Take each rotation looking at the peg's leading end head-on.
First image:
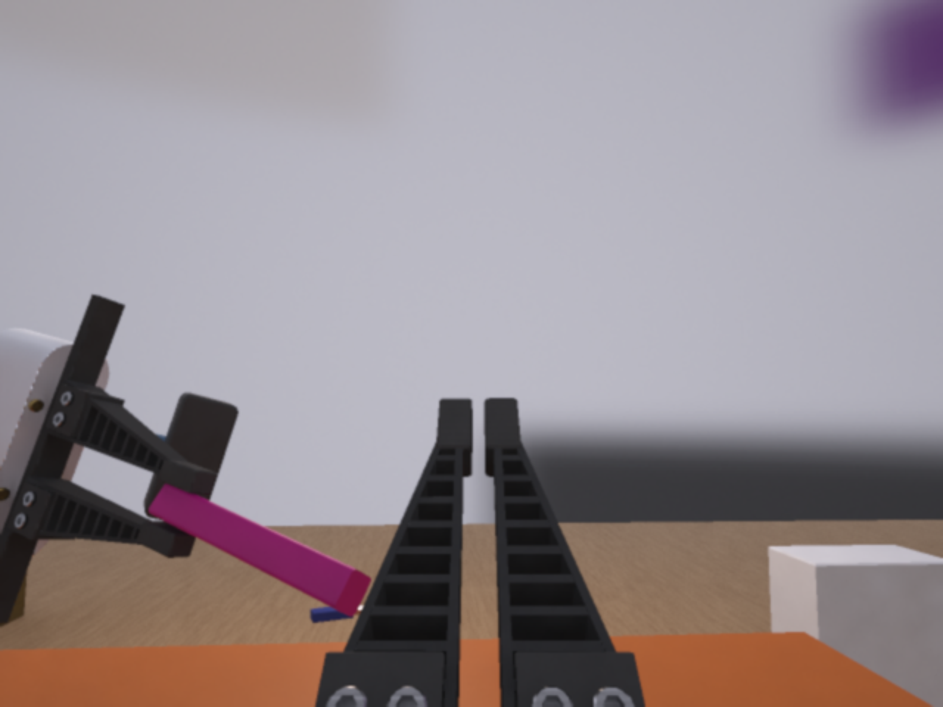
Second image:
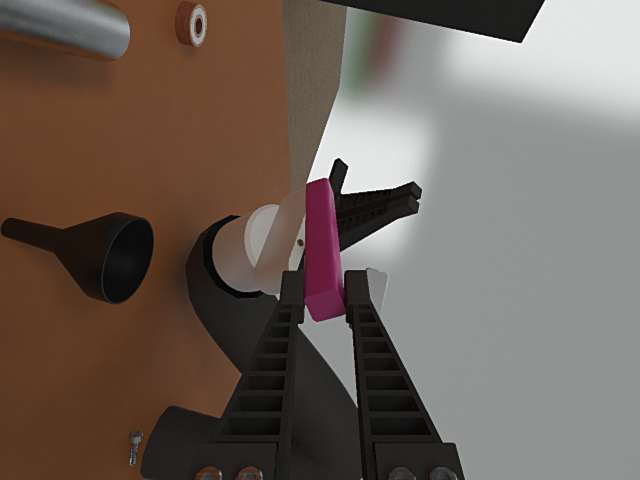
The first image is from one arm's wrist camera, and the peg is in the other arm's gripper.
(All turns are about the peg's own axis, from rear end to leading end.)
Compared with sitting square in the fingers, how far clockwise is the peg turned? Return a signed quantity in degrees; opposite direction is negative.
18

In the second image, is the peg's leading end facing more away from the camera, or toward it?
Away

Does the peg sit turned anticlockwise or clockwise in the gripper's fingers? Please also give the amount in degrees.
Clockwise, 18 degrees
